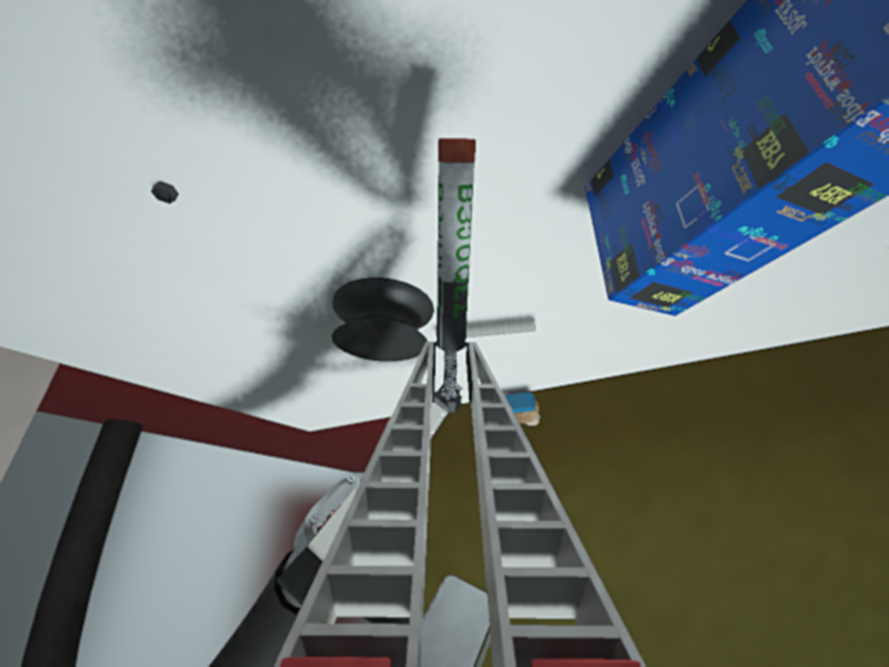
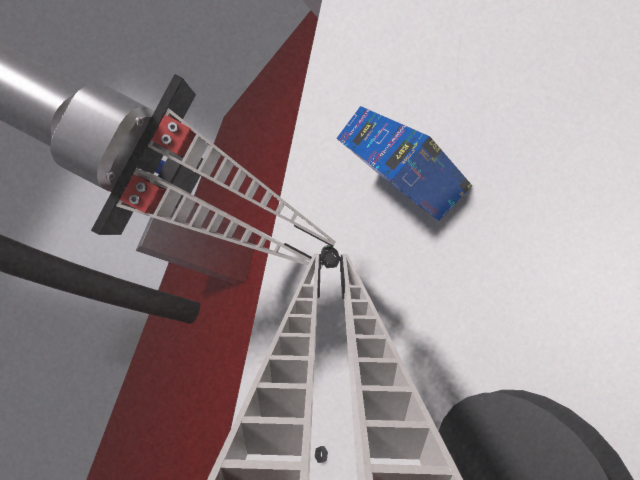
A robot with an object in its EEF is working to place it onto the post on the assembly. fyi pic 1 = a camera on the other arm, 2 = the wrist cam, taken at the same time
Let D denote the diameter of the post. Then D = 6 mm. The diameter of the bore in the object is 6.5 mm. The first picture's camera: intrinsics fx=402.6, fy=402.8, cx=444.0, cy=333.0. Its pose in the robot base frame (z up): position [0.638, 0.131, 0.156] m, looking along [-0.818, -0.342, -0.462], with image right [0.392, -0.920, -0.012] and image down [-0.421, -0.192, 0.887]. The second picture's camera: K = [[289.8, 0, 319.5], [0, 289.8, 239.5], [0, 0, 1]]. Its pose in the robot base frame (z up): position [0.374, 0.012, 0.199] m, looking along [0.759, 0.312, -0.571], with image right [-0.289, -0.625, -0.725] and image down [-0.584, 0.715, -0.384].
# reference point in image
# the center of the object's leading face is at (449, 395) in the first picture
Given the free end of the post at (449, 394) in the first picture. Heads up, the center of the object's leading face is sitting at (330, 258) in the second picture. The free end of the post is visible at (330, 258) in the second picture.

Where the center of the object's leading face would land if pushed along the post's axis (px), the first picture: (449, 394)
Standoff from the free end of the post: 0.5 mm
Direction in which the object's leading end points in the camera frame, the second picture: [0.01, 0.01, 1.00]
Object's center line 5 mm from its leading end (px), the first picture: (449, 404)
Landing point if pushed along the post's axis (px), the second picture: (330, 258)

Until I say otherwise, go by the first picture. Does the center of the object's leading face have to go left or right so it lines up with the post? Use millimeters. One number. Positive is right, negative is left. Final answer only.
0.1

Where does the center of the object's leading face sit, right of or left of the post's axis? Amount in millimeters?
Left, 0.1 mm
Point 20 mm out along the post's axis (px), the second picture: (331, 260)
